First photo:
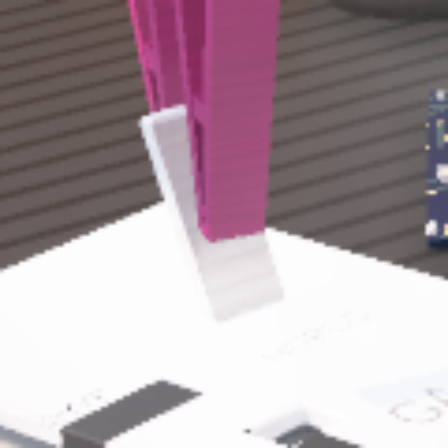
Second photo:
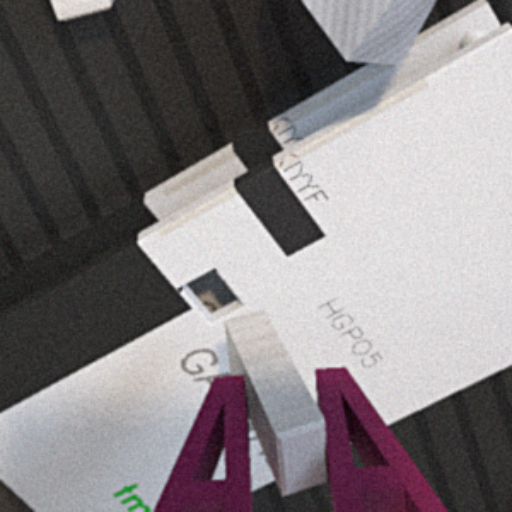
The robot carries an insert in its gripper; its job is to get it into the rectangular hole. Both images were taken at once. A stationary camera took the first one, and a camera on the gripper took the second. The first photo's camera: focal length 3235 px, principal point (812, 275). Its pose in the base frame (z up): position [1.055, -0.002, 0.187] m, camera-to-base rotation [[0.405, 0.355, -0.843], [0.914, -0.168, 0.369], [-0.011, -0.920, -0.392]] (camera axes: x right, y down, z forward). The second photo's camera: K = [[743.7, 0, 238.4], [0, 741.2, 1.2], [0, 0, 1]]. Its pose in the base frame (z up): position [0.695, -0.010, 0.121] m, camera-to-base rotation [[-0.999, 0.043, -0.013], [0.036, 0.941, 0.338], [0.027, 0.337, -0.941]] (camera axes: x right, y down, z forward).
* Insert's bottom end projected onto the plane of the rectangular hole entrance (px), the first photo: (253, 411)
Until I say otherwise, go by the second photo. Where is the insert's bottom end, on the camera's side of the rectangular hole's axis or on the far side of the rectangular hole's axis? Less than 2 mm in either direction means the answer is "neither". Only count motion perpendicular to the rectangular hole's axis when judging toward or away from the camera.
Camera's side
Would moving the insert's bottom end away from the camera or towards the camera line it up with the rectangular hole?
Away
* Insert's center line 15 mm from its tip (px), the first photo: (207, 194)
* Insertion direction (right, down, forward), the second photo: [-0.03, -0.34, 0.94]
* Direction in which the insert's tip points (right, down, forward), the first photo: [0.26, 0.94, 0.22]
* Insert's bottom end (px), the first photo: (245, 310)
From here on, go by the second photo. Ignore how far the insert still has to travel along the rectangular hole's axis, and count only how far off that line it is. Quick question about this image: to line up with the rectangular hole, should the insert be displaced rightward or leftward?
It should be displaced leftward.
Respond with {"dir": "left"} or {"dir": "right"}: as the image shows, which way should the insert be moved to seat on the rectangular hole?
{"dir": "left"}
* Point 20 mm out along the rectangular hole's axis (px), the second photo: (211, 391)
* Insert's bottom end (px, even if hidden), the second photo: (246, 338)
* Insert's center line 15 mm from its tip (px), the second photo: (276, 401)
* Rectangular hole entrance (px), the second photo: (212, 298)
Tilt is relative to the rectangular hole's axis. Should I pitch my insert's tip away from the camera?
No.
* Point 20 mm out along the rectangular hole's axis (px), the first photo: (284, 274)
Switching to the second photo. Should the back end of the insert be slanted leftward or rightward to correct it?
It should be slanted leftward.
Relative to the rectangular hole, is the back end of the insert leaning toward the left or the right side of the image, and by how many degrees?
Toward the right side, 14.4 degrees
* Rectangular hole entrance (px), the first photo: (296, 423)
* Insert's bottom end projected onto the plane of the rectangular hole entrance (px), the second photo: (243, 278)
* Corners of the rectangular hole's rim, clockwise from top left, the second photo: (180, 289), (214, 270), (244, 307), (210, 325)
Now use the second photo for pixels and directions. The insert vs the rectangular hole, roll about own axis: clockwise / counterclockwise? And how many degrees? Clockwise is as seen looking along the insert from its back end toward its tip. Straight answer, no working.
28.5° clockwise
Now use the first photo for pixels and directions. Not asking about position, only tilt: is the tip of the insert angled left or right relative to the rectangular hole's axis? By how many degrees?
12.6° right
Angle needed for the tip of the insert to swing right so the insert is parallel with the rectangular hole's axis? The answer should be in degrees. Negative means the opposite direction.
-12.6
